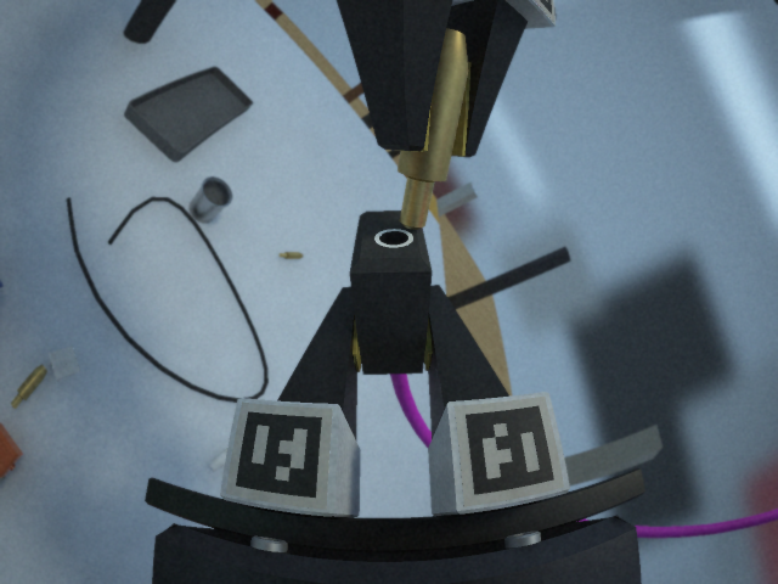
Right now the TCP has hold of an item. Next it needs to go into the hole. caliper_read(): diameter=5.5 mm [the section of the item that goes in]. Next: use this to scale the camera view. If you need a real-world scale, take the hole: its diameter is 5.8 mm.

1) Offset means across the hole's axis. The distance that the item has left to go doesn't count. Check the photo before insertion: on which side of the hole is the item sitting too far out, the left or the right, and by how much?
The right, 4 mm
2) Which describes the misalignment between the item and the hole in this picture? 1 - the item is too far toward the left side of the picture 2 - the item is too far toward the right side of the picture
2
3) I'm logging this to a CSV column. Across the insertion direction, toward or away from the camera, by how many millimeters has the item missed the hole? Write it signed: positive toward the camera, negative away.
-4
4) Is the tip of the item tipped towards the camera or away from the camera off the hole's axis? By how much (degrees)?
Towards, 7°
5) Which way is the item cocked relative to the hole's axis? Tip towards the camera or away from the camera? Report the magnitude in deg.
Towards, 7°
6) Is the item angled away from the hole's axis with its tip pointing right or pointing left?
Left
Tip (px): (411, 226)
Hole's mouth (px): (393, 237)
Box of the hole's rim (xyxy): [379, 231, 408, 245]
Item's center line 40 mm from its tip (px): (447, 34)
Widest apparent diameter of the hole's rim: 29 px
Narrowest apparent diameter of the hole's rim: 14 px
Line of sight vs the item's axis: 71°
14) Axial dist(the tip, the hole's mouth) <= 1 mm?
Yes
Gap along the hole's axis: 1 mm
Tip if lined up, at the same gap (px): (393, 235)
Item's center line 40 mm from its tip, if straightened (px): (412, 24)
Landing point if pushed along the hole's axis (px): (411, 228)
